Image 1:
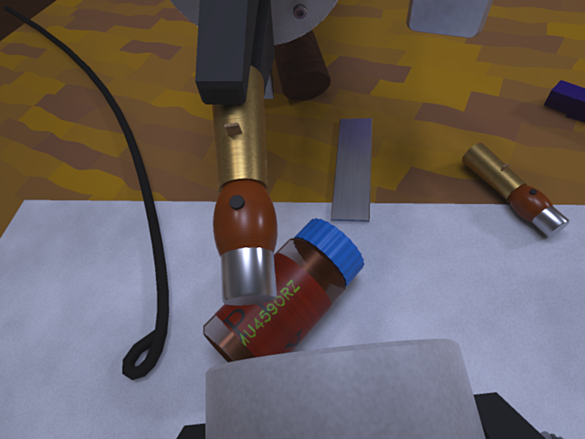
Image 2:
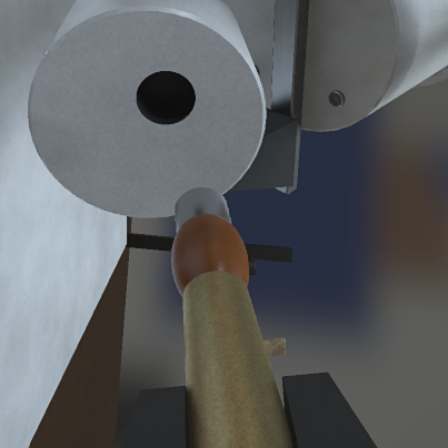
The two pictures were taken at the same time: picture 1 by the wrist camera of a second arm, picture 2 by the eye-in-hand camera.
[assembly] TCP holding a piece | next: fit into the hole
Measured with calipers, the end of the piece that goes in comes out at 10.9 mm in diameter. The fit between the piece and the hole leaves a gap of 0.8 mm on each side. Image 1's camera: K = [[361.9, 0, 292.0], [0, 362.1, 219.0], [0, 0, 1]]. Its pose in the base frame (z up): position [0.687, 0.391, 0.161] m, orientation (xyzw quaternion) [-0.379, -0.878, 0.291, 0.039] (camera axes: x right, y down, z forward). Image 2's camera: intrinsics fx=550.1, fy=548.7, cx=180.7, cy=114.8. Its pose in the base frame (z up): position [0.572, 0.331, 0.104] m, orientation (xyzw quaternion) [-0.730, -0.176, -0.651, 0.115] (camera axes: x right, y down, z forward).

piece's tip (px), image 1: (249, 300)
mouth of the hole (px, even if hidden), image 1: (358, 352)
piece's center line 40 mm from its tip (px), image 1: (240, 132)
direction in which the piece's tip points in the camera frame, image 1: [0.10, 0.92, -0.37]
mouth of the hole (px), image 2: (165, 98)
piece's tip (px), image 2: (200, 208)
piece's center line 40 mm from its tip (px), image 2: (229, 377)
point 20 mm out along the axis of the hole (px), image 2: (166, 146)
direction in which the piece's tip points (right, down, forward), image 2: [-0.07, -0.44, 0.89]
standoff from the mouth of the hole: 11.5 mm
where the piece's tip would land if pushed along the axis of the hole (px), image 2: (197, 177)
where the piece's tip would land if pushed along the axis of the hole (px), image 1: (253, 362)
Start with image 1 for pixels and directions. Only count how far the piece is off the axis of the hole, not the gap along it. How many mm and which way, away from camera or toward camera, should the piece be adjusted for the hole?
5.0 mm away from the camera.
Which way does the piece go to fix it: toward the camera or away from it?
Away from the camera, 5.0 mm.
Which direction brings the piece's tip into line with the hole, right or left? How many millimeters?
right, 20.2 mm
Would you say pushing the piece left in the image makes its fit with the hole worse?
Yes
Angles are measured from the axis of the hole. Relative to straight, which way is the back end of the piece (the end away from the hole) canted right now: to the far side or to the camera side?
Camera side
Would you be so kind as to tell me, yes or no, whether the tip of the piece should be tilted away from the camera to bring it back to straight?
No
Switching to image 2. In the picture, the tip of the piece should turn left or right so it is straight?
right
